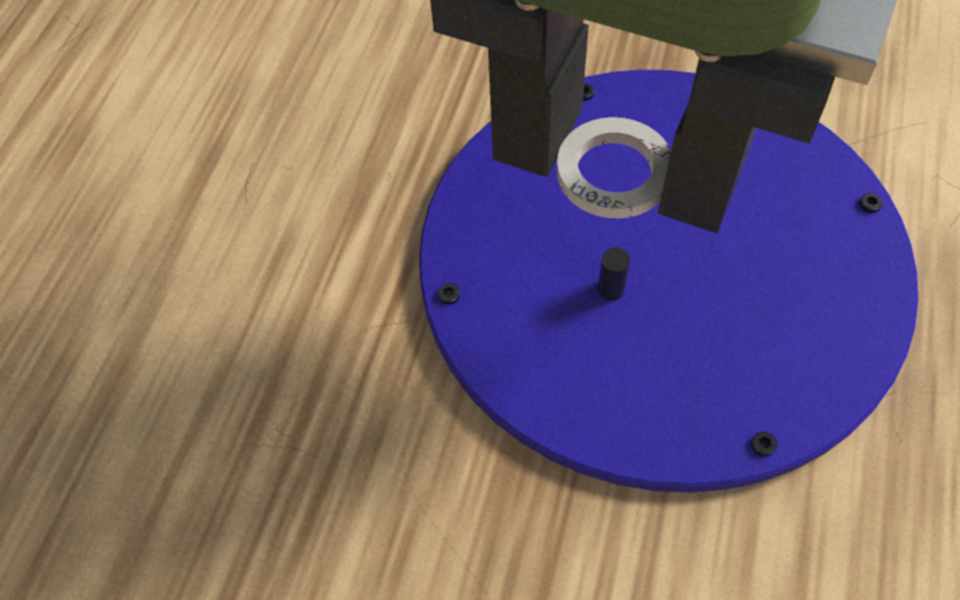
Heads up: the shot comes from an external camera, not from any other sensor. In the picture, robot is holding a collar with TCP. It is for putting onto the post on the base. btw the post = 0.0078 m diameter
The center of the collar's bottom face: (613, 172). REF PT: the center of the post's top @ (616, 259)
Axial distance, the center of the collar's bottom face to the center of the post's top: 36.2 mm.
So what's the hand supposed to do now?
Shift the collar 3.8 mm to the right. Then guide it straight on.

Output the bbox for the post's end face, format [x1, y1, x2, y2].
[601, 247, 630, 271]

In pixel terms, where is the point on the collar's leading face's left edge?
(557, 165)

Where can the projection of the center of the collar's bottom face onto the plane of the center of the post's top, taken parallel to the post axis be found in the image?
(602, 254)

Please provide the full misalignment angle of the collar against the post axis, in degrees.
0.1
